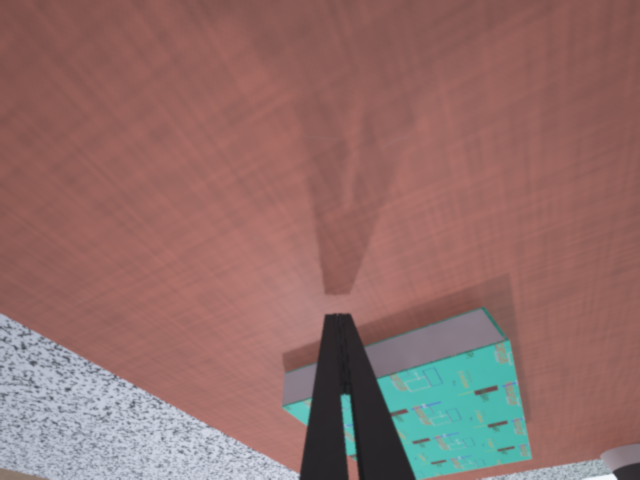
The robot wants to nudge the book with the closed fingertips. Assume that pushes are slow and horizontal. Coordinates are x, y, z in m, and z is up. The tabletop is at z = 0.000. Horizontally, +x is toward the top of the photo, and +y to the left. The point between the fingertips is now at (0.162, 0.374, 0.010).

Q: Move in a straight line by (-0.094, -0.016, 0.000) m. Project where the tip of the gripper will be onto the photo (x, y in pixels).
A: (353, 400)

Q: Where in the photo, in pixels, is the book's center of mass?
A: (423, 420)

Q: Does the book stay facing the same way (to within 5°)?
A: No.
